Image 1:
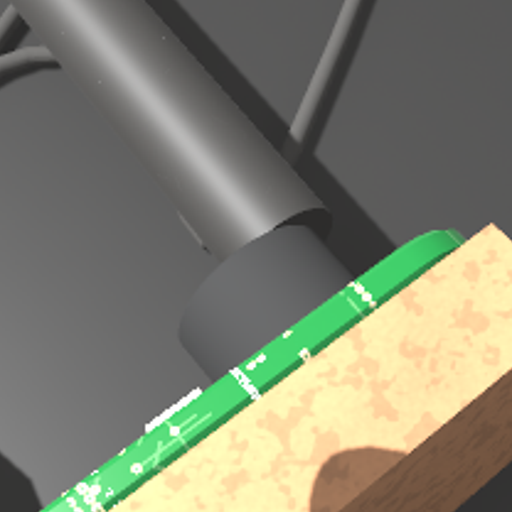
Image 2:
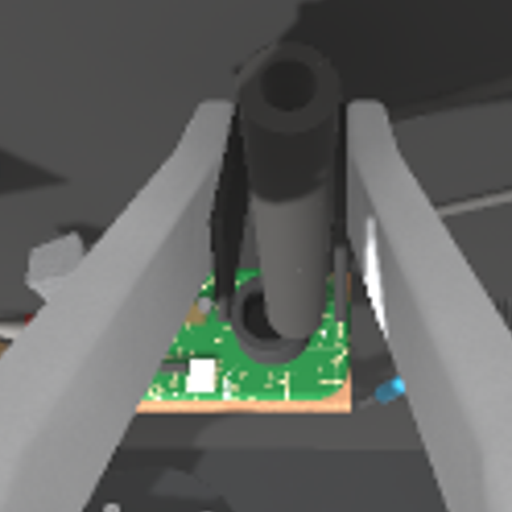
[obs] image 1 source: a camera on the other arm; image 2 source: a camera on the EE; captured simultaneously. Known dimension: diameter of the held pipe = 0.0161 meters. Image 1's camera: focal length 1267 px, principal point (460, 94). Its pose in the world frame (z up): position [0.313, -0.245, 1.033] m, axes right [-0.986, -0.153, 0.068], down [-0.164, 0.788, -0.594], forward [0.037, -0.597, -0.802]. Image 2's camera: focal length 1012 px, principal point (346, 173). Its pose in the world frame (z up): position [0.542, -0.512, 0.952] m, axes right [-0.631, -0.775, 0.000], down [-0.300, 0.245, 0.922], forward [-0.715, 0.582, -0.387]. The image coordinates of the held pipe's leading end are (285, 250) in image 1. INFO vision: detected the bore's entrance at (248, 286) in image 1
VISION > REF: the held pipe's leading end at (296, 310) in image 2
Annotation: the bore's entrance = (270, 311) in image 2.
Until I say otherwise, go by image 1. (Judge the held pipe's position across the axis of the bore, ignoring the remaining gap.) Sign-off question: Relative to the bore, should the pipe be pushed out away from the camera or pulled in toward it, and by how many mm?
In toward the camera, 2 mm

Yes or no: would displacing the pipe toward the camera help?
Yes

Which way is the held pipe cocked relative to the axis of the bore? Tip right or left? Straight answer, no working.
left
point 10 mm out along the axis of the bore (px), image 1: (205, 237)
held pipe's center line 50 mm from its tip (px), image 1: (97, 26)
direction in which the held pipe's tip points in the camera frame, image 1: [0.64, 0.64, -0.42]
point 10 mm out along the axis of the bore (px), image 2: (267, 302)
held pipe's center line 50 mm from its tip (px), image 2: (294, 254)
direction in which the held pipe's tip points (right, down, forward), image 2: [-0.04, 0.38, 0.92]
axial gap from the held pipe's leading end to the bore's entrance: 1 mm
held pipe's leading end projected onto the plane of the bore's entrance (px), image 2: (296, 311)
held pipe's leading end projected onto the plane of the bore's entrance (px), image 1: (291, 256)
